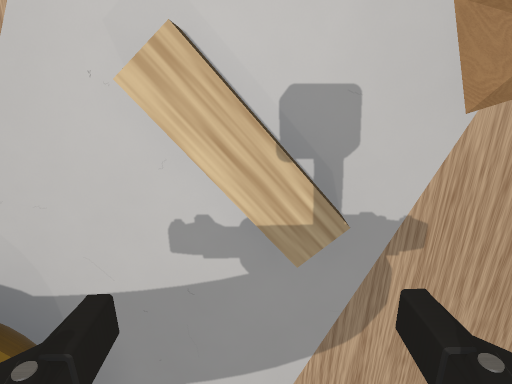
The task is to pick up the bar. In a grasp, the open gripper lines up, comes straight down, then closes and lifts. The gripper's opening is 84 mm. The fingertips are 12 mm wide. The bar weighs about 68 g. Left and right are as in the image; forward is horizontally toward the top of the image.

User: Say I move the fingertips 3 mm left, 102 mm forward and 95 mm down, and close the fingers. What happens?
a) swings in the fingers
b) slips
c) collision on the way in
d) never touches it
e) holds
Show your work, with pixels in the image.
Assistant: Open fingertips: (161, 3) and (336, 1)
Their height above the table: 6 mm
Way in: clear.
Between the pads: nothing. They close 3 mm to the side of it.
Answer: d

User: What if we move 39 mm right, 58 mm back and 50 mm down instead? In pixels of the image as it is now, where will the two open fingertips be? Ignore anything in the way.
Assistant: (250, 340) and (415, 337)

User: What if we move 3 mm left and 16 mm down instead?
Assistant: (127, 282) and (369, 278)

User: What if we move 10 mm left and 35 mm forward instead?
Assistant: (61, 205) and (379, 200)
